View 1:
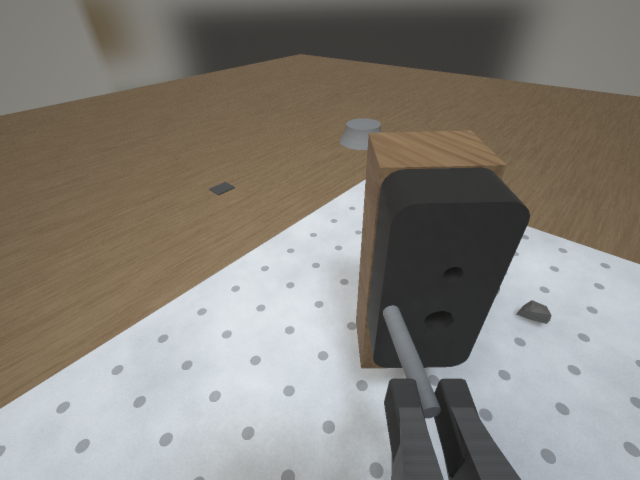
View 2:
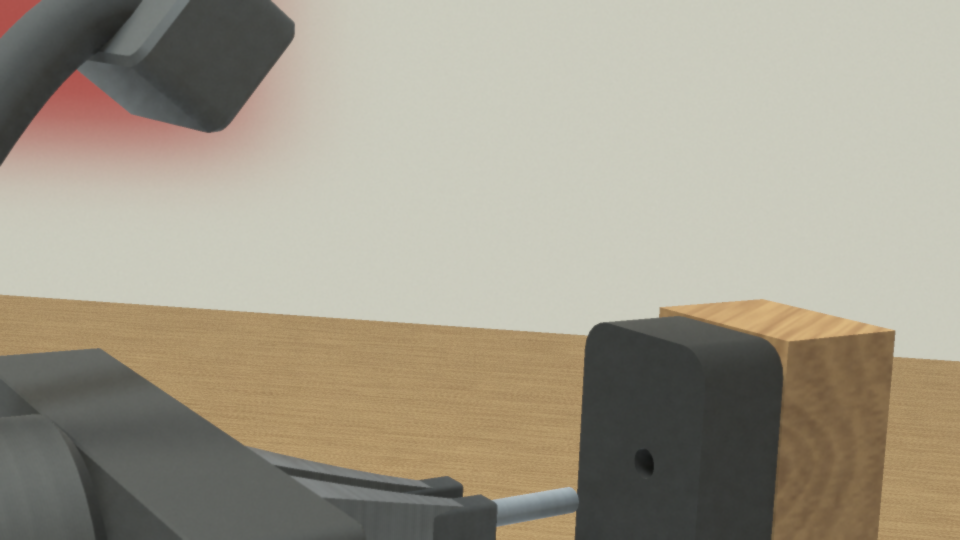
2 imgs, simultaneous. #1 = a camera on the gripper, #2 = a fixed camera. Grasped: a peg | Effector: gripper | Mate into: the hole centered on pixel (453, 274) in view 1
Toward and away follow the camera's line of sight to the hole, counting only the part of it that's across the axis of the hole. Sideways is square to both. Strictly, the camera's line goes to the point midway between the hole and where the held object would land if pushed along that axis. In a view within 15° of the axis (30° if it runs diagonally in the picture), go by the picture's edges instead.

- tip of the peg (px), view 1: (390, 311)
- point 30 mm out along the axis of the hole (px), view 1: (487, 349)
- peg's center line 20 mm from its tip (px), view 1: (409, 358)
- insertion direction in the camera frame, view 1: [0.00, -0.61, 0.79]
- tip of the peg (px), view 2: (569, 500)
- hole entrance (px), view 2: (644, 463)
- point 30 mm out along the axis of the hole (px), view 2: (534, 480)
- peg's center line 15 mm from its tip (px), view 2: (522, 508)
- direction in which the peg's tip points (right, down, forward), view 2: [0.77, -0.03, 0.64]
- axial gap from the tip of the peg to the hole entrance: 4 mm
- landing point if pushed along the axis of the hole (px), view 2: (584, 497)
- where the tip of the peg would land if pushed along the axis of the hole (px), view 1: (388, 302)
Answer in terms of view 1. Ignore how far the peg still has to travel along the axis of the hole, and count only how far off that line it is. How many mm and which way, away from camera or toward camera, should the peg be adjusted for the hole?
5 mm toward the camera.
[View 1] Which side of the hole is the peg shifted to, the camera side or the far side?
The far side, 5 mm.
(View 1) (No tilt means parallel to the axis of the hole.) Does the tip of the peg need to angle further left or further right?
Further right
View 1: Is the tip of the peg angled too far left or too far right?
Too far left
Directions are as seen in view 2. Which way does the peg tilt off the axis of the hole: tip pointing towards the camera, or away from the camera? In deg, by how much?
7° away
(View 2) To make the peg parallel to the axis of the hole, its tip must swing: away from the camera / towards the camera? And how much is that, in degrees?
7° towards
